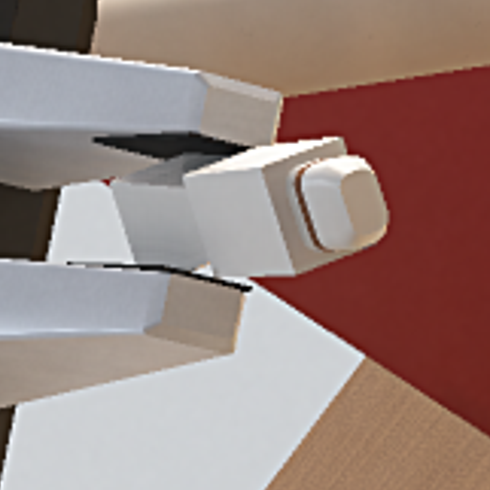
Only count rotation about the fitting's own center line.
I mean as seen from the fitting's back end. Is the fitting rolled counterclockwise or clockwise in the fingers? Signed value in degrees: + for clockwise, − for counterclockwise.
31
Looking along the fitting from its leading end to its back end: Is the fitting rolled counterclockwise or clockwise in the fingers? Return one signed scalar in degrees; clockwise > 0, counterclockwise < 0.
-31
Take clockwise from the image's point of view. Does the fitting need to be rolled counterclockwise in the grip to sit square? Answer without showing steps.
no
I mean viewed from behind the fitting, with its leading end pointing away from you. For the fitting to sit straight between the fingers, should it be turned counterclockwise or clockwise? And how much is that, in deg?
counterclockwise, 31°
